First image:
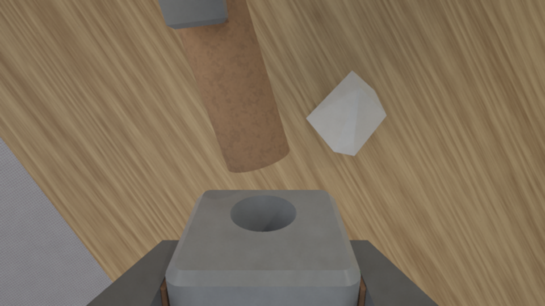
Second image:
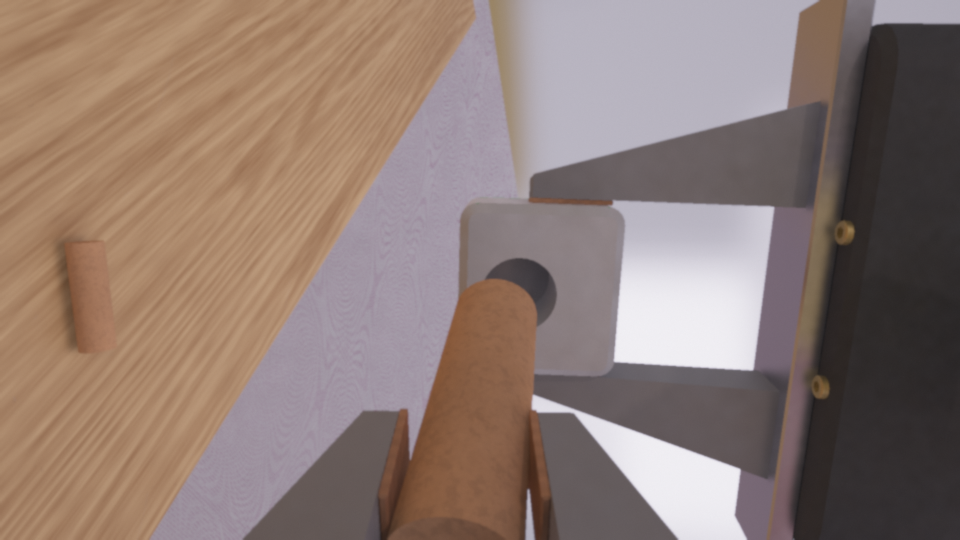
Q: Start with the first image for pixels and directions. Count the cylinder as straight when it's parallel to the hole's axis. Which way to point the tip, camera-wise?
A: Away from the camera.

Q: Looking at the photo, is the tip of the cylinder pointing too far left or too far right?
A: It's pointing too far right.

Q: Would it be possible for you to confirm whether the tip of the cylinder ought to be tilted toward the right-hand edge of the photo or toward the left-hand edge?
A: It ought to be tilted toward the left-hand edge.

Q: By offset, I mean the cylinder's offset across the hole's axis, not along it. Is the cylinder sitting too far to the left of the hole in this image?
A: Yes

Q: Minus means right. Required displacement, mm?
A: -1.0 mm

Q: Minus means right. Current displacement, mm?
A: 1.0 mm

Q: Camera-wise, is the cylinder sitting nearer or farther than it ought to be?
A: farther
